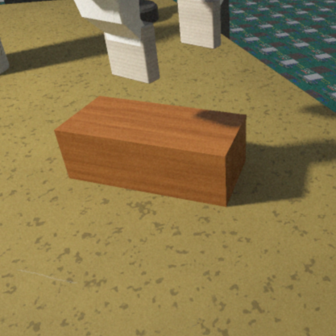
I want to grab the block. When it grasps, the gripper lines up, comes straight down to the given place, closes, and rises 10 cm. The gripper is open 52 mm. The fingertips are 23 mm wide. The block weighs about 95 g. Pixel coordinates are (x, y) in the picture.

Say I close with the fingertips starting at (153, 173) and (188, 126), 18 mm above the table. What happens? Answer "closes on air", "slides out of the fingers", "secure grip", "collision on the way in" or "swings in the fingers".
secure grip
